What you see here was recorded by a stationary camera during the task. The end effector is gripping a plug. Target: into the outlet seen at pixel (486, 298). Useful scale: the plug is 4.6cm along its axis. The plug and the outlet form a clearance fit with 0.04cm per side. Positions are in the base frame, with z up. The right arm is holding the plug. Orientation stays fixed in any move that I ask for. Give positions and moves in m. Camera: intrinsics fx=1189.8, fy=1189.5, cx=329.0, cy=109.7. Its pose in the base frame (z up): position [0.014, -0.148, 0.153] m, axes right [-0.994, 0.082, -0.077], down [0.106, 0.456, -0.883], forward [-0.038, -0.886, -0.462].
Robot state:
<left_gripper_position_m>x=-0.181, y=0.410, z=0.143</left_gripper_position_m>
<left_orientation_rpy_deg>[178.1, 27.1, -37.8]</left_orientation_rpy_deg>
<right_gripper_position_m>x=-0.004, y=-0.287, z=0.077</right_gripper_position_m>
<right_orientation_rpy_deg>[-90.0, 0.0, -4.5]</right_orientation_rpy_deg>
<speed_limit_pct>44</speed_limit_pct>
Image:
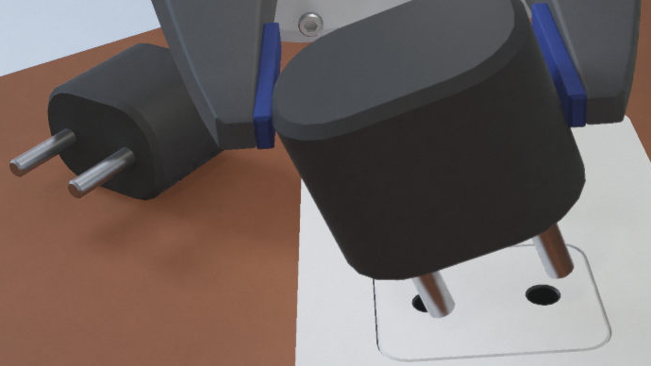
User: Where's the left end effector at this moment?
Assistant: x=-0.181, y=0.410, z=0.143
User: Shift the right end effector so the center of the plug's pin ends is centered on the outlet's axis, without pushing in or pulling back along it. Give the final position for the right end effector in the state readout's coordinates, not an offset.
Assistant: x=-0.004, y=-0.301, z=0.077
